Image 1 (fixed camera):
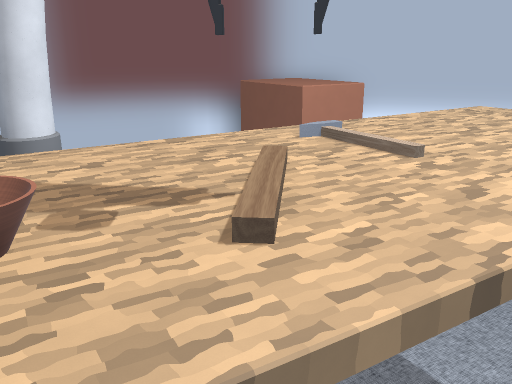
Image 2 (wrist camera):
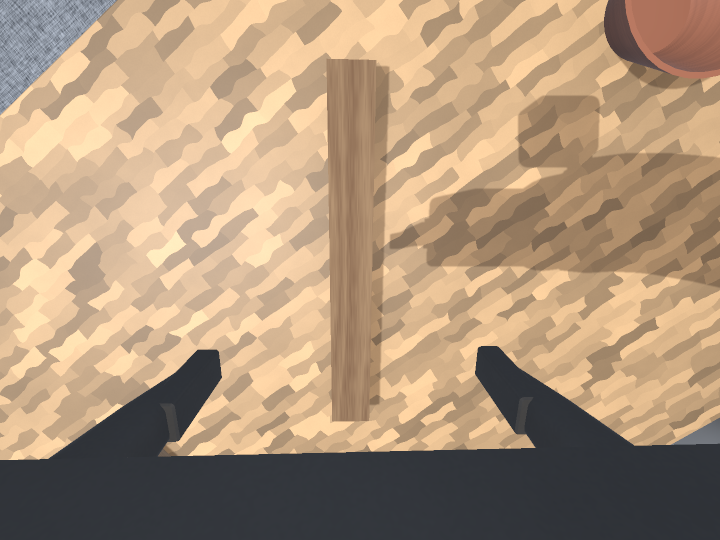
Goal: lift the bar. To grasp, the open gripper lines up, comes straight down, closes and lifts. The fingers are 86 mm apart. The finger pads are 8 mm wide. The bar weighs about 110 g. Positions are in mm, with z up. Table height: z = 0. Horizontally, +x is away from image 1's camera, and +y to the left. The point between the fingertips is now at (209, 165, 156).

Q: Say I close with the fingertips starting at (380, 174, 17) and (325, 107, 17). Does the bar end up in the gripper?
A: No
